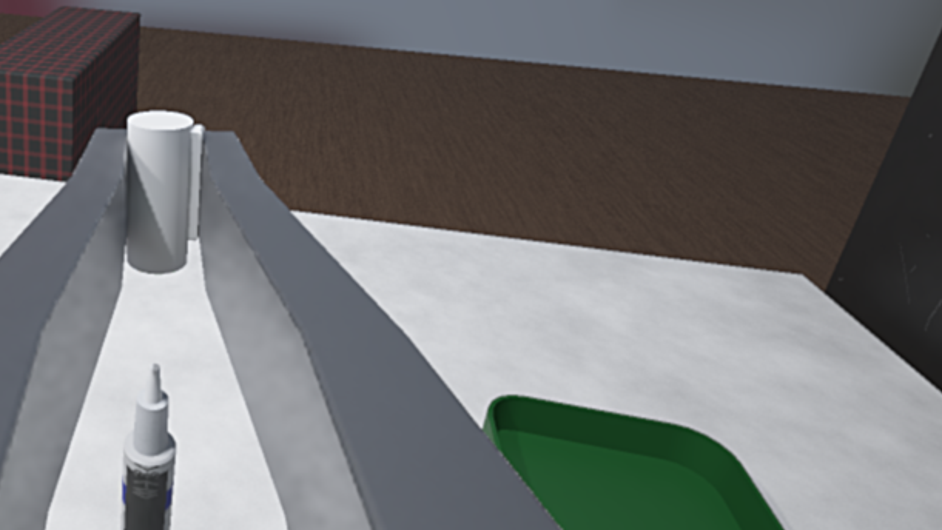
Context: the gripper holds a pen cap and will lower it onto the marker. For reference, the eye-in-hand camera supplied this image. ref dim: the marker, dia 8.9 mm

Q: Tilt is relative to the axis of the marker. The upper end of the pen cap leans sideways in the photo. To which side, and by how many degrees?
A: Left, 2°
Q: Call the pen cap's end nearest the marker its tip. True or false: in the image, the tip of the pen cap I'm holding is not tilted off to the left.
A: True
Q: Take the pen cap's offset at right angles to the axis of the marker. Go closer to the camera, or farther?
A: Farther.
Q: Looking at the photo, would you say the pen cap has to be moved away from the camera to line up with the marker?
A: Yes
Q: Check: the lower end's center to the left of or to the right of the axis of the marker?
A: left
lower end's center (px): x=156, y=260
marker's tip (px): x=154, y=366
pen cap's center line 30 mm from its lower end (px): x=160, y=134
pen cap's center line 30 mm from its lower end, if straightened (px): x=163, y=137
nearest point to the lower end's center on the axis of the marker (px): x=160, y=258
